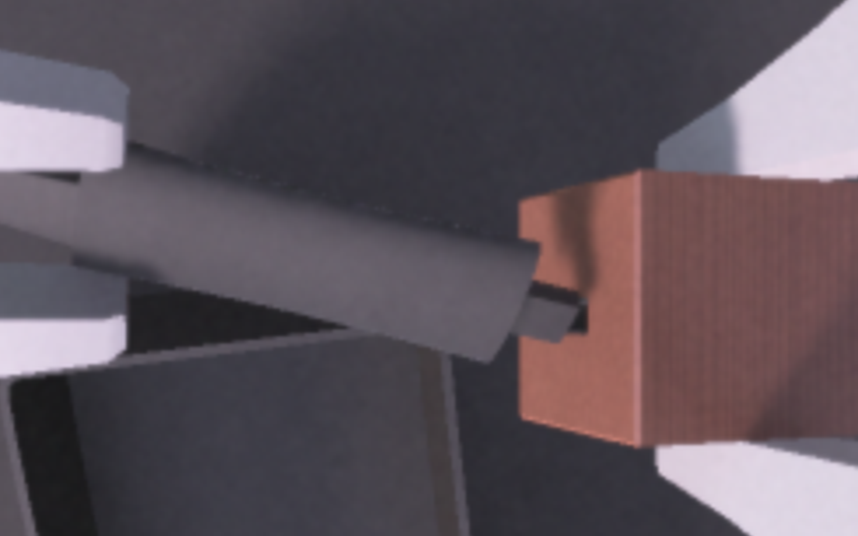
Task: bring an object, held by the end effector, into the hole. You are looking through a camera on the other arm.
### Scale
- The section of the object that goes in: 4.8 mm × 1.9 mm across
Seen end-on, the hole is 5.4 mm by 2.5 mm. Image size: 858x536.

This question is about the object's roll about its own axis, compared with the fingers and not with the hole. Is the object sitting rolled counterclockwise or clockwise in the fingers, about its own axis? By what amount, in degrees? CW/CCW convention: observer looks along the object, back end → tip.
Hard to tell from this view: probably between 29° clockwise and 1° clockwise. I'd look again from closer, or from another side.
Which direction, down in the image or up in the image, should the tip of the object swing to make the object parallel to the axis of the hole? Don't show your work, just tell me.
up
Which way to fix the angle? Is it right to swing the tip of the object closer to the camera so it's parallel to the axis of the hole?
no
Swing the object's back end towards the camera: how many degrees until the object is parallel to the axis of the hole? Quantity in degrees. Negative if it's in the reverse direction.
+4
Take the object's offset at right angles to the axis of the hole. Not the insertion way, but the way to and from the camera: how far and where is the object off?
3.1 mm too close to the camera
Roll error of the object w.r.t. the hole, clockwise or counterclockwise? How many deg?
Unclear from this view: probably between 23° counterclockwise and 51° counterclockwise. I'd look again from closer, or from another side.
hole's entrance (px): (575, 316)
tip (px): (569, 318)
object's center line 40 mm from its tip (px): (77, 199)
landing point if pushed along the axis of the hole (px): (589, 318)
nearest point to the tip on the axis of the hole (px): (556, 316)
